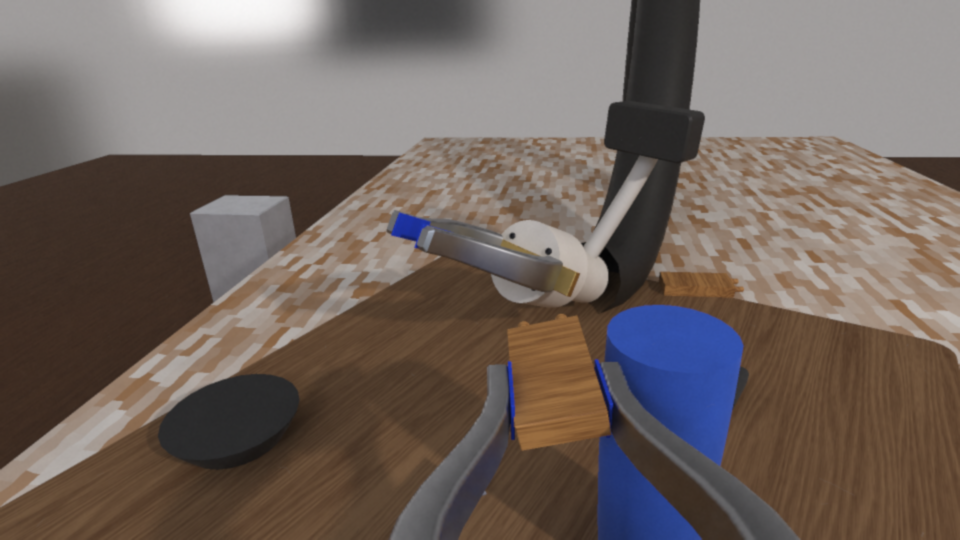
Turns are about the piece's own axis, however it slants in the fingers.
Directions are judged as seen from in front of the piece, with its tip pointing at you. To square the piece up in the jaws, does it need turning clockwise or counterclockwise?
Counterclockwise
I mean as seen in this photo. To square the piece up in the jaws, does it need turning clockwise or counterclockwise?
Clockwise
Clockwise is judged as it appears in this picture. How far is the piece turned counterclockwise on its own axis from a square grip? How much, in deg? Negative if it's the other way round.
11
